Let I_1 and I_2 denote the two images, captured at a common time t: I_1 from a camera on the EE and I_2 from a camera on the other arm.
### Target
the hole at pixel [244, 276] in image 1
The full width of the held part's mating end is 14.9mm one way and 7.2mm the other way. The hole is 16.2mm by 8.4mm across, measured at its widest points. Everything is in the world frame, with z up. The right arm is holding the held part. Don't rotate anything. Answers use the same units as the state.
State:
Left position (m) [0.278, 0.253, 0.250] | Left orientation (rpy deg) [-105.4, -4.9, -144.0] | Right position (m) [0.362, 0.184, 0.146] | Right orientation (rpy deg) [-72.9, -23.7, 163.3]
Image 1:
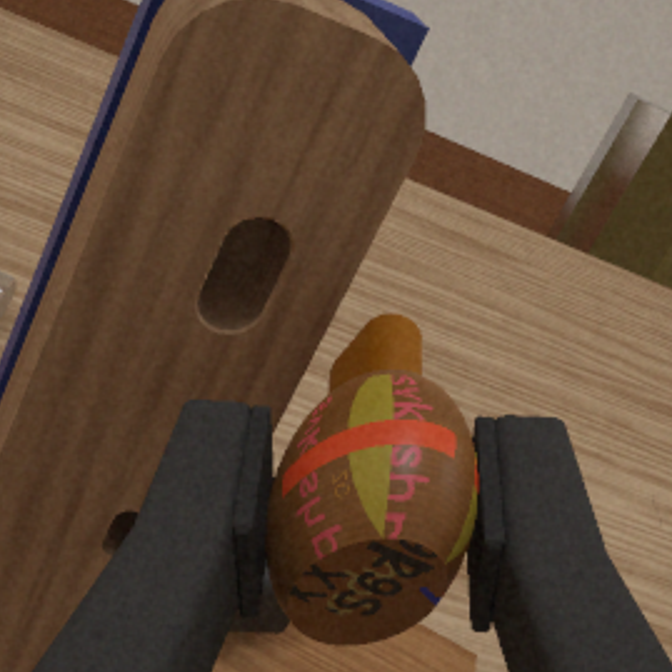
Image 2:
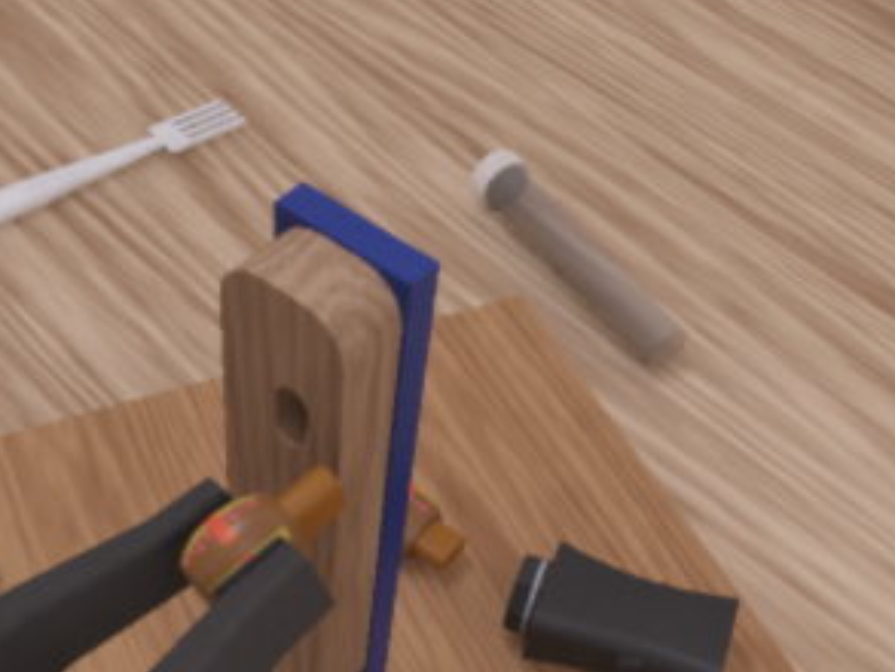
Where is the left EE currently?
[0.278, 0.253, 0.250]
